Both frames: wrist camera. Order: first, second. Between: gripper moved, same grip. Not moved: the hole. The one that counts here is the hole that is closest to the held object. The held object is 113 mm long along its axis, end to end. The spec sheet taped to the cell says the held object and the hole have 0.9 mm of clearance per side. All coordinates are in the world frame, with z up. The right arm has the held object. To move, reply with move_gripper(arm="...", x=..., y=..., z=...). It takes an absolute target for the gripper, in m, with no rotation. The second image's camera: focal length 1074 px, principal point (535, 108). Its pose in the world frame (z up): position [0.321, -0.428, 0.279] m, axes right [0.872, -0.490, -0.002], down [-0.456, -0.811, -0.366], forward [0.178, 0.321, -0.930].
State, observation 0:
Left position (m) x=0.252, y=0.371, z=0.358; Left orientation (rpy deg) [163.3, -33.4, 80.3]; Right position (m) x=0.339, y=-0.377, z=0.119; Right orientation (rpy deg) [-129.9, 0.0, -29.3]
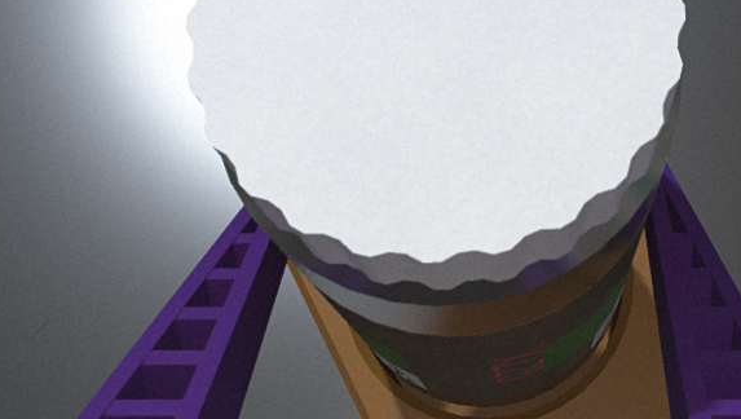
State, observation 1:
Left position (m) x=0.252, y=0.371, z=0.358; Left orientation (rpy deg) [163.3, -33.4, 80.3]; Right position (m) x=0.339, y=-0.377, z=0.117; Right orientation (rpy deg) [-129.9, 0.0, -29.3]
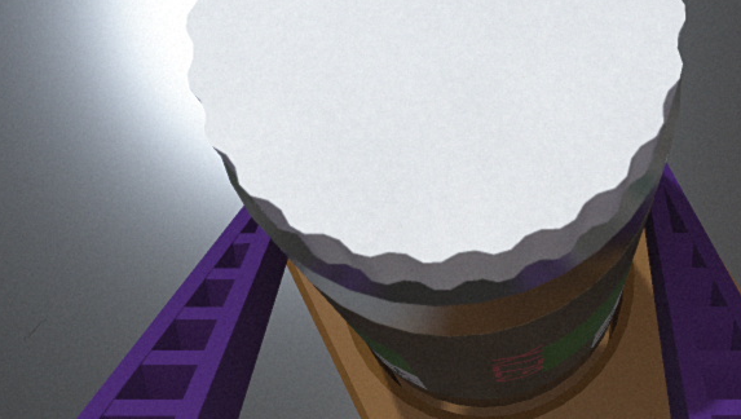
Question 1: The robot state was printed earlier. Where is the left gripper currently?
x=0.252, y=0.371, z=0.358
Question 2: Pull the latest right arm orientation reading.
[-129.9, 0.0, -29.3]
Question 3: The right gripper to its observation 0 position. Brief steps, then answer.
Now at x=0.339, y=-0.377, z=0.117
Move by x=0.000, y=0.000, z=0.002
x: 0.339 + 0.000 = 0.339
y: -0.377 + 0.000 = -0.377
z: 0.117 + 0.002 = 0.119
Final answer: move_gripper(arm="right", x=0.339, y=-0.377, z=0.119)
